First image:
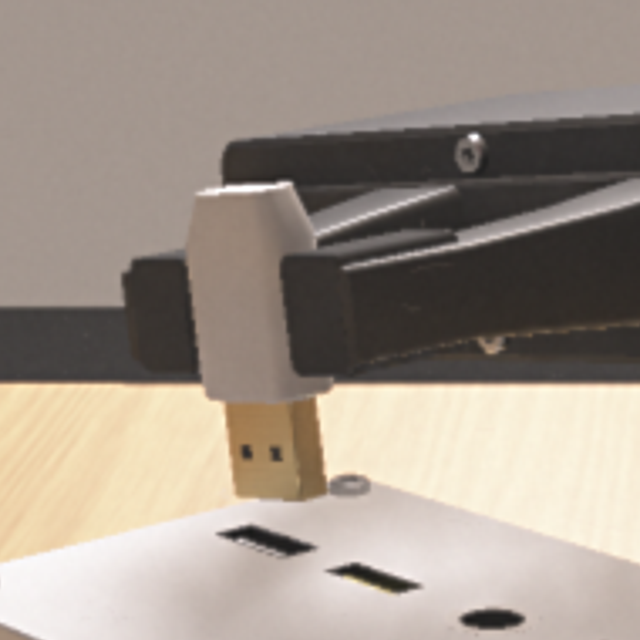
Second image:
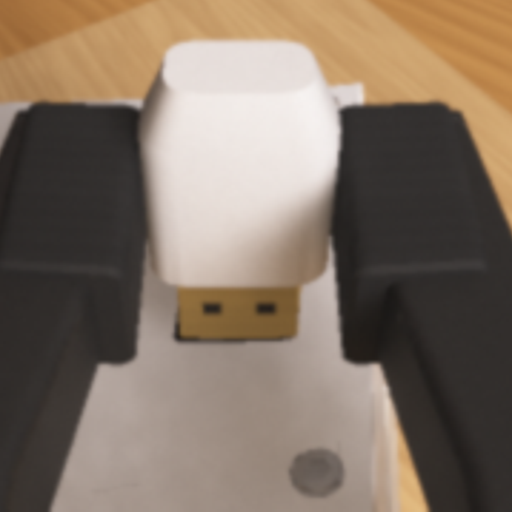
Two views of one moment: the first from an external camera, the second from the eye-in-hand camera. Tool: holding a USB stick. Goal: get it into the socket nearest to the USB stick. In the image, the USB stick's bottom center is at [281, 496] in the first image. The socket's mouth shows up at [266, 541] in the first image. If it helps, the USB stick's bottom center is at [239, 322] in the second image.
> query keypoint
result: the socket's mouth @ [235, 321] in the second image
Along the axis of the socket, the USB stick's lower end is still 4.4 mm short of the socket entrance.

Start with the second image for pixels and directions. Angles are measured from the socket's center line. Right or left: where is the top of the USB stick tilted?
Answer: right
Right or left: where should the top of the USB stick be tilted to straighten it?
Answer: left
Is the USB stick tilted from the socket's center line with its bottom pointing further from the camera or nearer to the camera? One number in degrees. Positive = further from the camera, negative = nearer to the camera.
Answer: 2
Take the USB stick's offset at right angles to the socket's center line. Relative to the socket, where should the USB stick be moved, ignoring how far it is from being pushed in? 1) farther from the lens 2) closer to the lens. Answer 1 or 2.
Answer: 1
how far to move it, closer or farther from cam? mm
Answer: farther, 3.6 mm
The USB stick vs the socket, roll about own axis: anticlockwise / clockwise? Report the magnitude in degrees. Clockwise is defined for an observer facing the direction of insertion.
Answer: 4° anticlockwise
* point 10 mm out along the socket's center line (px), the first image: [263, 458]
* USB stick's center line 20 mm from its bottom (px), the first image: [260, 328]
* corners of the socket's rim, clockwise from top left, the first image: [216, 534], [250, 525], [317, 548], [283, 557]
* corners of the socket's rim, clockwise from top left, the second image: [181, 304], [293, 300], [292, 336], [176, 340]
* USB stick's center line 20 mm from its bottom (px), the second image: [239, 200]
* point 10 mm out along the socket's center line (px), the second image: [221, 267]
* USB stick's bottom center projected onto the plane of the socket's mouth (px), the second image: [245, 344]
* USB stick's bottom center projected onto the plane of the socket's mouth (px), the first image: [282, 532]
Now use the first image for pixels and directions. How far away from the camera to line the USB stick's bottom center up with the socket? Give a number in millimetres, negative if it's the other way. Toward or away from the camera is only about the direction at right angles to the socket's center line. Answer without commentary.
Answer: -3.1
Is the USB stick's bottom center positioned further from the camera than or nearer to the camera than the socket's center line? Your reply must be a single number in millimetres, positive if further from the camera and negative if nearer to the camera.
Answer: 3.1
